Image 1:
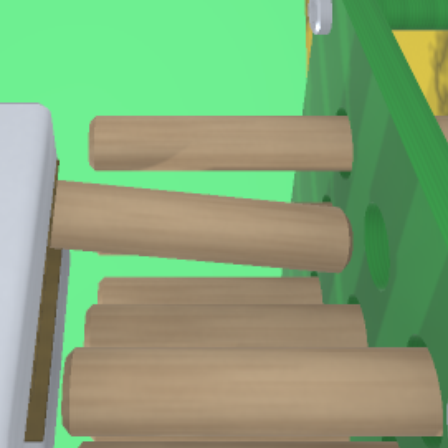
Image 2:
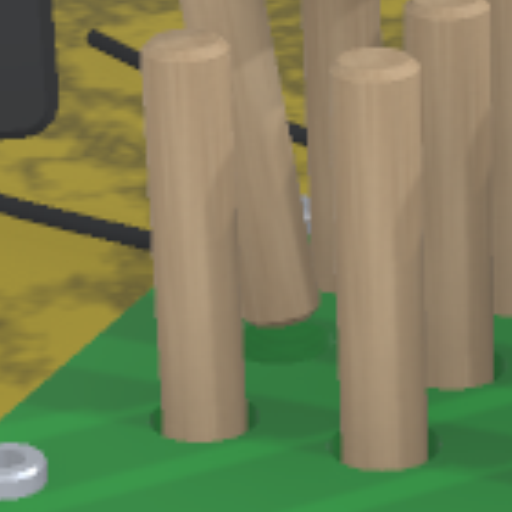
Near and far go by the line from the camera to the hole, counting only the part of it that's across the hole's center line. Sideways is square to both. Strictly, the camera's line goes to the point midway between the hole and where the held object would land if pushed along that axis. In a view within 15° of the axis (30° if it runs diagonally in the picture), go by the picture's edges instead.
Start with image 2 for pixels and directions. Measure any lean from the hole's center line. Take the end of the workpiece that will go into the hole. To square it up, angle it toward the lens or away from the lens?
Away from the lens
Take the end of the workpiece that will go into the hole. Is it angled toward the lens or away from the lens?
Toward the lens
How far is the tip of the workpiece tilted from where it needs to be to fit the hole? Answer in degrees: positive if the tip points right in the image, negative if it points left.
+8°
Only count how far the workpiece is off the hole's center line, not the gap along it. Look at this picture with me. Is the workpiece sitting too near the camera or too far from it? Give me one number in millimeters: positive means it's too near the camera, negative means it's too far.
+1.6 mm
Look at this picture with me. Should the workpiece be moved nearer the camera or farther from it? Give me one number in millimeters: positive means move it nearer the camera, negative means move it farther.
-1.6 mm
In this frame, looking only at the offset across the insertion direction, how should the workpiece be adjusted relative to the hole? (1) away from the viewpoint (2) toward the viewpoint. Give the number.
1
